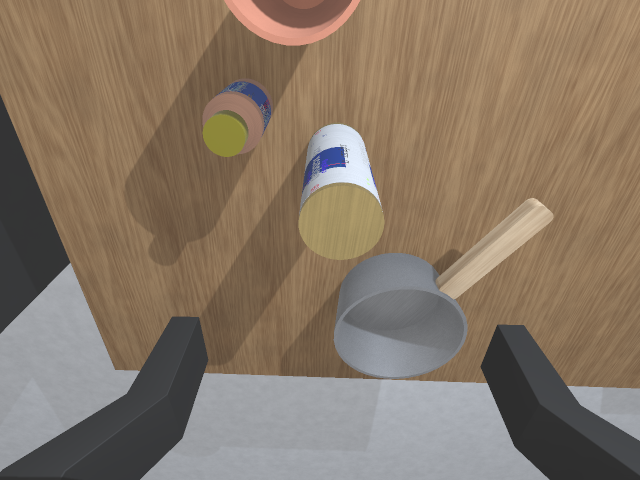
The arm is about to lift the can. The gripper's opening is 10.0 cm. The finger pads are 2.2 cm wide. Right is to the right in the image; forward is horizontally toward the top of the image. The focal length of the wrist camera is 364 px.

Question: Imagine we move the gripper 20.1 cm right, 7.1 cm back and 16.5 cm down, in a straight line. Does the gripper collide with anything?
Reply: No

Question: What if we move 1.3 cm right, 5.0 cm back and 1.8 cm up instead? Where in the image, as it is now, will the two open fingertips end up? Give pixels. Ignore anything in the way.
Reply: (246, 466) and (507, 473)

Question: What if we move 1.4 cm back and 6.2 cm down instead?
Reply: (242, 265) and (436, 269)
